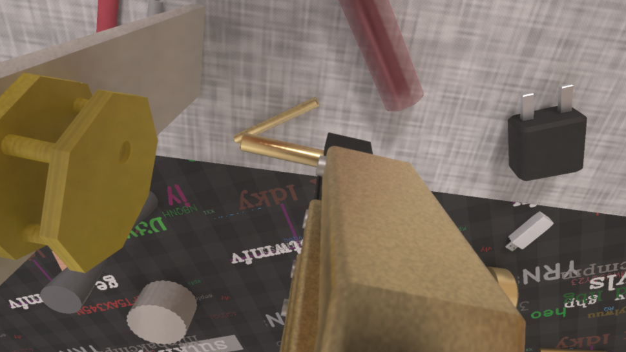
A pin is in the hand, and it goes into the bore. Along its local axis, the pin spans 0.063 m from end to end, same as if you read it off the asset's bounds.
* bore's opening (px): (125, 152)
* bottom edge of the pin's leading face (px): (240, 149)
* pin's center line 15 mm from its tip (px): (283, 150)
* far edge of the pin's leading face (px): (243, 142)
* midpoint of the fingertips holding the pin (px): (343, 160)
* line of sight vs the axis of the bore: 66°
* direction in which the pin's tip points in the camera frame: [-0.97, -0.21, -0.08]
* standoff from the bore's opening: 29.6 mm
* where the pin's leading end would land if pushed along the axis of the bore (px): (156, 122)

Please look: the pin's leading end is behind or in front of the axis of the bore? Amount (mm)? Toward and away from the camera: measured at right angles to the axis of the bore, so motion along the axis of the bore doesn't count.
17.7 mm behind

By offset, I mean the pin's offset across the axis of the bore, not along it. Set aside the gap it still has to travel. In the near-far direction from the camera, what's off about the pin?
It's too far from the camera.

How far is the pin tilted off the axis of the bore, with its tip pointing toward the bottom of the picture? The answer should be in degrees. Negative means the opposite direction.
0
